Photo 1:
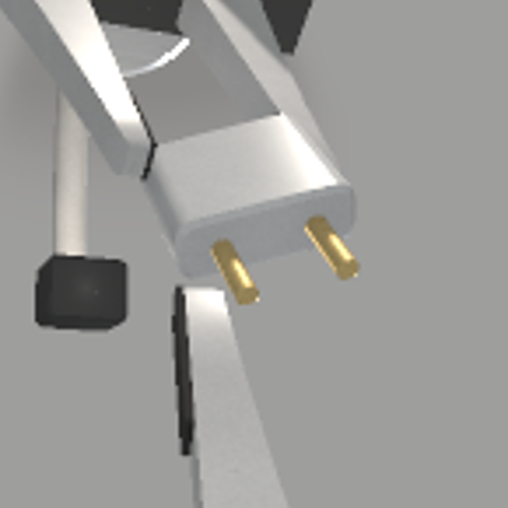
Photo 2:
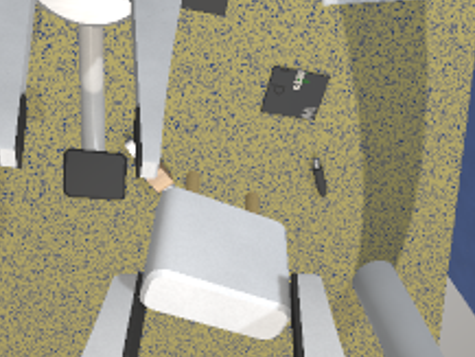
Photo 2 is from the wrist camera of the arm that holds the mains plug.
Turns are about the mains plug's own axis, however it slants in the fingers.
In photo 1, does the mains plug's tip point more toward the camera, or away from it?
toward
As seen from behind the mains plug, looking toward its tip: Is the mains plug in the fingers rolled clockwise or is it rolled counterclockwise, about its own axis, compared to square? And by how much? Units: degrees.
clockwise, 23.1°
